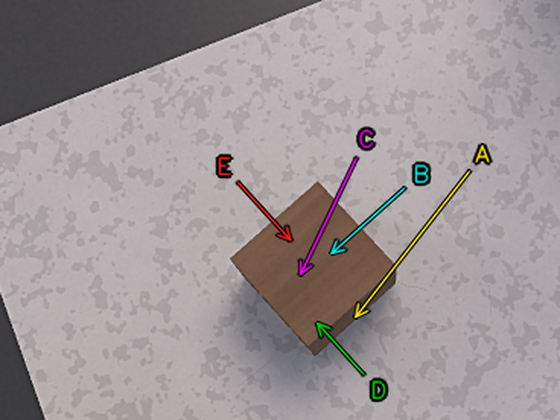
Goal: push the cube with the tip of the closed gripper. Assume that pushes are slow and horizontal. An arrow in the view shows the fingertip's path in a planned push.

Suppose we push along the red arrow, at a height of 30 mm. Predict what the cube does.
It slides along with almost no turn.
